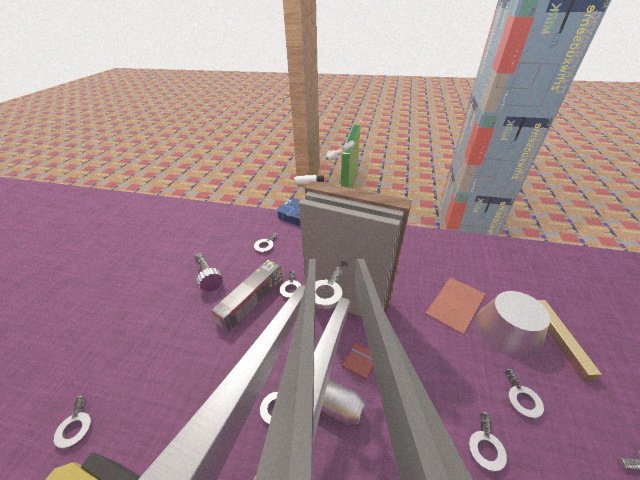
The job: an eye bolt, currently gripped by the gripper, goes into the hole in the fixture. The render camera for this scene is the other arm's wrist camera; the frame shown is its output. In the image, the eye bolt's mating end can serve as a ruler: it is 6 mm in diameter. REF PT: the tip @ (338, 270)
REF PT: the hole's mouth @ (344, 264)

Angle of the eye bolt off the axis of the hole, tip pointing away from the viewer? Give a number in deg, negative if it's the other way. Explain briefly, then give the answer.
Tip at (338, 270)
30 mm back along its center line: (321, 300)
If it were straight, that would be at (321, 302)
The difference has a component of 1.3 px toward the viewer
At about 0.9 px/mm, that's 1.3 / 0.9 = 1.4 mm
Its rear end leans asin(1.4 / 30) = 3° that way, so its tip points away from the viewer
Answer: 3
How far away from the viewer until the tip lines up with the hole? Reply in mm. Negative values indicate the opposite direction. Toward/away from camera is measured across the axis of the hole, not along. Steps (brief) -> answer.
Tip at (338, 270), hole at (344, 264)
Gap along the axis ≈ 26.9 mm
Pushed straight in, it lands at (351, 247)
Its miss has a component of 18.4 px toward the viewer
Scale that way ≈ 0.89 px/mm
Offset = 18.4 / 0.89 = 20.7 mm
Answer: 20.7
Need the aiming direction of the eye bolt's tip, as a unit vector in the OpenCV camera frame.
[0.42, -0.57, 0.71]
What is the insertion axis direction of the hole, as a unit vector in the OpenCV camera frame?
[0.40, -0.62, 0.68]
